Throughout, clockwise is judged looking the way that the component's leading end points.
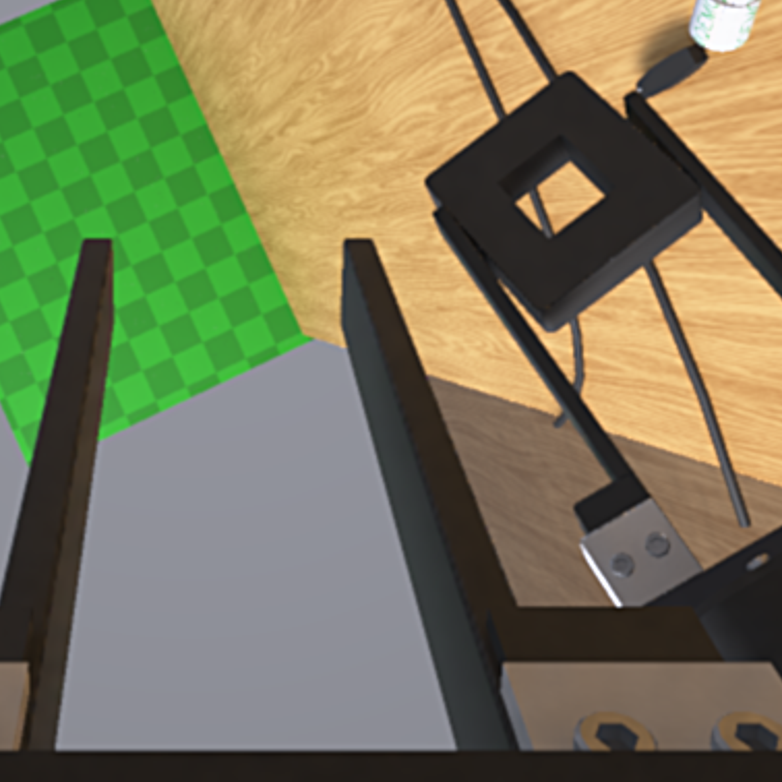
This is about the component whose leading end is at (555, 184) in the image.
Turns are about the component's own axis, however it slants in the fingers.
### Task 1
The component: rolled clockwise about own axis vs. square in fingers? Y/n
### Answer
yes
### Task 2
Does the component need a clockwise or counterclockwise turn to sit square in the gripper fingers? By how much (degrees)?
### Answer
6° counterclockwise
